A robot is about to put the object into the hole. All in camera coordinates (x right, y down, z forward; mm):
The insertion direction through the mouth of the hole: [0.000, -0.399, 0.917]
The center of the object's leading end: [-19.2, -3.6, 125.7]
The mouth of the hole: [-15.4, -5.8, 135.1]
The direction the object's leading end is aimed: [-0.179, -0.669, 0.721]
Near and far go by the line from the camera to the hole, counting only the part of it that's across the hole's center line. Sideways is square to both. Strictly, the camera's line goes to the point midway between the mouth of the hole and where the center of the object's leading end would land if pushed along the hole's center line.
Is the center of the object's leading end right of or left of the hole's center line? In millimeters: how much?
left, 4 mm
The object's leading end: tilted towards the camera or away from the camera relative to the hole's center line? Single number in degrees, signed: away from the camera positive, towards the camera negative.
-14.8
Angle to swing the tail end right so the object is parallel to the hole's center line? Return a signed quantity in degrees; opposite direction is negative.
-16.3
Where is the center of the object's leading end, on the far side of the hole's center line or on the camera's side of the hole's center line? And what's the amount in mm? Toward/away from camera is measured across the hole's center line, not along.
0 mm
